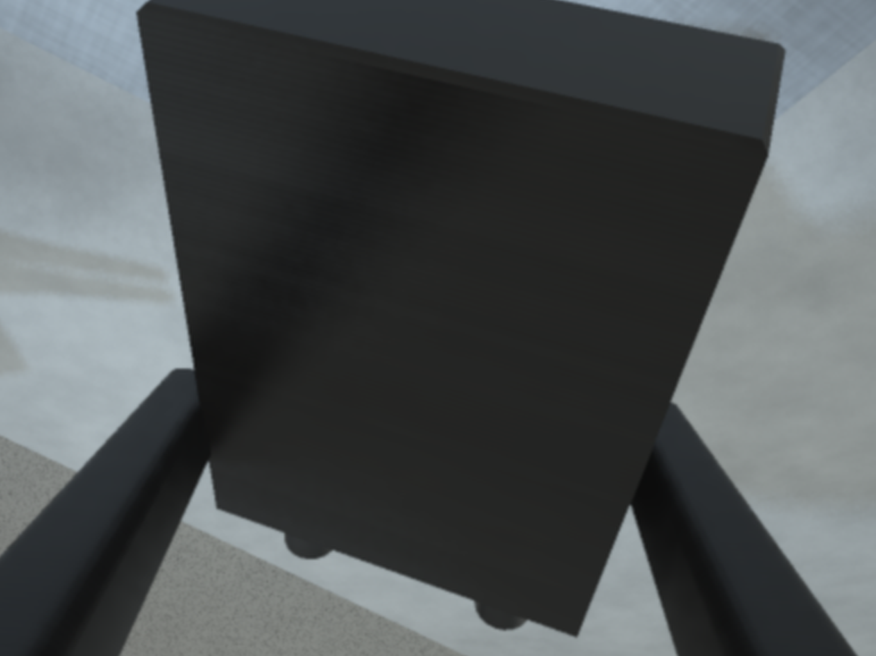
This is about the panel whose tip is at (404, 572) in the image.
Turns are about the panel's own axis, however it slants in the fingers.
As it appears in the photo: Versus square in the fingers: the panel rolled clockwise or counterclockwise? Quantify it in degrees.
Clockwise, 16.5 degrees
